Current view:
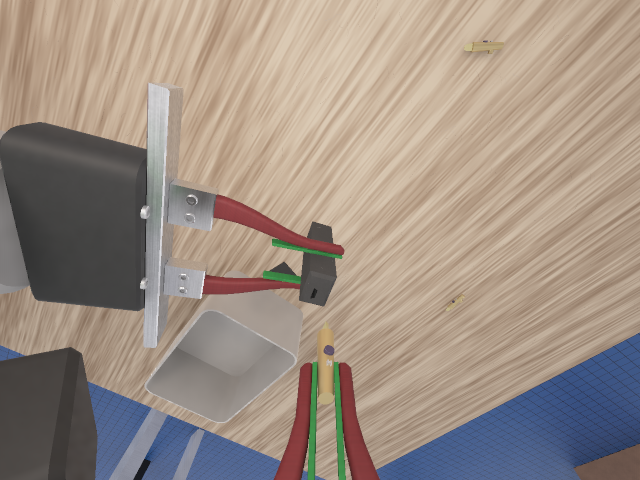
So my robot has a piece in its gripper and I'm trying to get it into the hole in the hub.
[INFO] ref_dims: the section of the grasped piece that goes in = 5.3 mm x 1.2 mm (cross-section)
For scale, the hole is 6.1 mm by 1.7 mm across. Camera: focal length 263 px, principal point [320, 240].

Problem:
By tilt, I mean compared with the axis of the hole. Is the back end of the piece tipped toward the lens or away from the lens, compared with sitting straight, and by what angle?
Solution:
Toward the lens, 5°

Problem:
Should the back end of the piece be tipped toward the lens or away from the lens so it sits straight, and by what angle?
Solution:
Away from the lens, 5°

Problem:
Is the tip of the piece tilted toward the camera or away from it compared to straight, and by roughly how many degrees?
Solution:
Away from the camera, 5°

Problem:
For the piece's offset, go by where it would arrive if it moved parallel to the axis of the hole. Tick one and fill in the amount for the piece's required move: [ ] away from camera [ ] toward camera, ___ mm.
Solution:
Toward camera, 5.1 mm

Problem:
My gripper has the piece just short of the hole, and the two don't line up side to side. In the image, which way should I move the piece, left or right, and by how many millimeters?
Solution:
Left, 4.7 mm

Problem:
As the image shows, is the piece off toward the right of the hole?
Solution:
Yes

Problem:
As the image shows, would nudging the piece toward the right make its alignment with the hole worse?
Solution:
Yes
